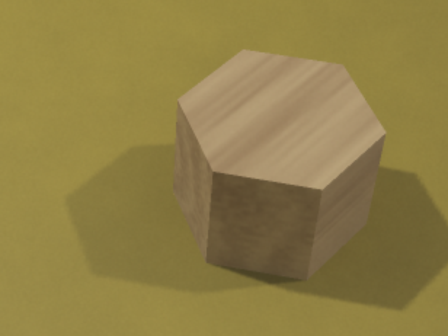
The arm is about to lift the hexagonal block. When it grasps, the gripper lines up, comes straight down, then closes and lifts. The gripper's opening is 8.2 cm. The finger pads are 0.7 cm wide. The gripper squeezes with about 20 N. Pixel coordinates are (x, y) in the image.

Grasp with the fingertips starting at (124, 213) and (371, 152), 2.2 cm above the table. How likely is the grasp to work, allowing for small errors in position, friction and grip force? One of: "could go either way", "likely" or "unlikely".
likely
